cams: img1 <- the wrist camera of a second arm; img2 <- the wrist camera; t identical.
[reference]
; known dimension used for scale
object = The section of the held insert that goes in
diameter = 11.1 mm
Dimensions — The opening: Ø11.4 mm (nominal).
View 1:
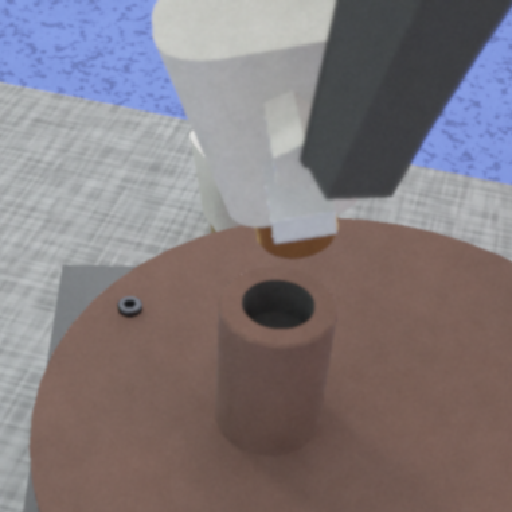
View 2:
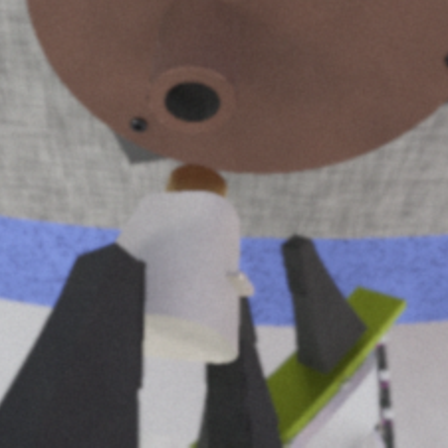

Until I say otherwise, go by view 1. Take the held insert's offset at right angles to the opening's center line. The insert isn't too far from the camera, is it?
No, it isn't.
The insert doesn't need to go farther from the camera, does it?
Yes, it does.
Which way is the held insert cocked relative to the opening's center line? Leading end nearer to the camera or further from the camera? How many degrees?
3° further
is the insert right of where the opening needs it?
yes
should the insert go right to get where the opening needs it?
no
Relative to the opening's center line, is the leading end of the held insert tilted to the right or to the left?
right
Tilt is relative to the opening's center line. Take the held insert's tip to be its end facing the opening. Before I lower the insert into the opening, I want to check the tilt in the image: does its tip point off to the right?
Yes
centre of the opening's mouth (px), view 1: (278, 303)
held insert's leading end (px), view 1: (297, 232)
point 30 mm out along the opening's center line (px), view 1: (295, 129)
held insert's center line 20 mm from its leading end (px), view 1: (281, 101)
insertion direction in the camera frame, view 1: [-0.05, 0.66, 0.75]
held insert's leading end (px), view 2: (198, 181)
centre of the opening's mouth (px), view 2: (192, 102)
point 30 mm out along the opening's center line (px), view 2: (179, 223)
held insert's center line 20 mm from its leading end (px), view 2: (171, 274)
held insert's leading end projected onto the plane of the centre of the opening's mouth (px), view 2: (204, 117)
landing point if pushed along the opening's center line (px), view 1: (287, 325)
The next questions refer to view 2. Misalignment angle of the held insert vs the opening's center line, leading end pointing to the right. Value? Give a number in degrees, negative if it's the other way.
9
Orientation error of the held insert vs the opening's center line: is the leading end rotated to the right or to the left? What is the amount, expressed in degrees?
9° right
